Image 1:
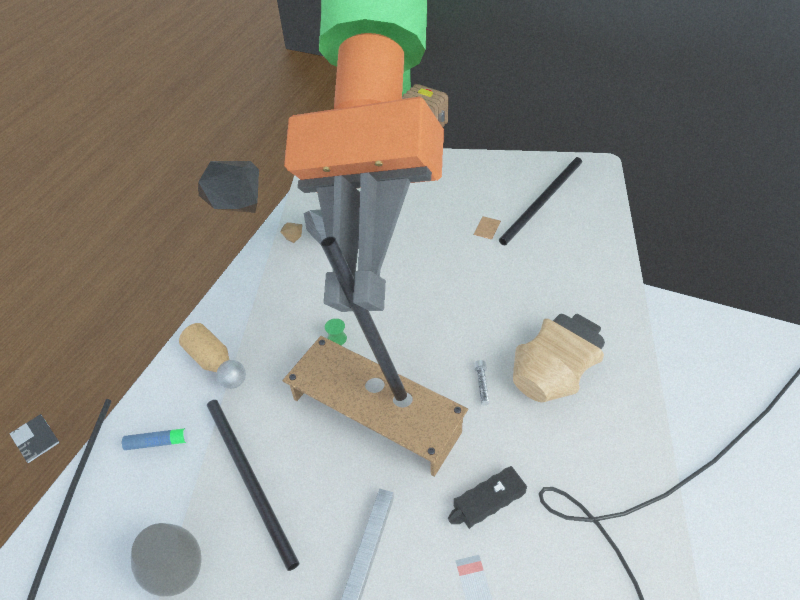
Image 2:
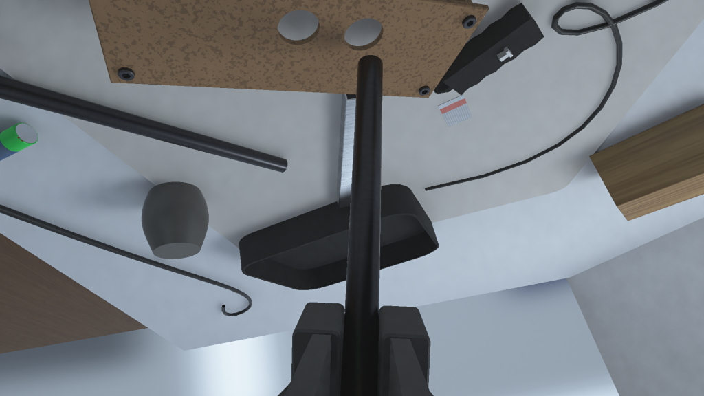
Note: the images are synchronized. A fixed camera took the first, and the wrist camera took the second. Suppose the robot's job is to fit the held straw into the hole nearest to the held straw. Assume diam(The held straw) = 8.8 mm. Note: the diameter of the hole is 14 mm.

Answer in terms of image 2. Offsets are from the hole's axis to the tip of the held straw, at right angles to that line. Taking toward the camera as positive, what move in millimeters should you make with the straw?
4.0 mm
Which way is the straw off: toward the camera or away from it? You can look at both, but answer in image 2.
Away from the camera, 4.0 mm.
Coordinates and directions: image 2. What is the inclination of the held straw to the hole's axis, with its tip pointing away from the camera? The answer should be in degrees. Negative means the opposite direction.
5.5
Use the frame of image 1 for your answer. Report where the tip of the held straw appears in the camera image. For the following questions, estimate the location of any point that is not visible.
[401, 395]
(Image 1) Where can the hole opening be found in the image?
[402, 398]
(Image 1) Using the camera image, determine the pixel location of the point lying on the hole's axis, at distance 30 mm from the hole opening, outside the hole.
[401, 374]
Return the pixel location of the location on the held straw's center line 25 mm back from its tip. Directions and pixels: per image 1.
[390, 373]
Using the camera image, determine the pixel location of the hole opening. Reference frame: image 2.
[363, 35]
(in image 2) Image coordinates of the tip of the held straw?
[370, 64]
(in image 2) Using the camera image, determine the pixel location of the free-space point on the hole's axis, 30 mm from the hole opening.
[384, 101]
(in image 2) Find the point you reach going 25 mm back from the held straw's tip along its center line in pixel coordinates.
[368, 121]
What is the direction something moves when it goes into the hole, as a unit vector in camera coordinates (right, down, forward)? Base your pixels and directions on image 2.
[-0.21, -0.88, 0.42]
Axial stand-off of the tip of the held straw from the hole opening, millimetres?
10.0 mm
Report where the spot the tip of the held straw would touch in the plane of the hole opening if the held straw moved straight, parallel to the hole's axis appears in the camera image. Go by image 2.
[363, 43]
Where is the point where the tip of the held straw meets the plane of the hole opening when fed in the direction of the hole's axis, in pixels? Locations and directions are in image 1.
[401, 403]
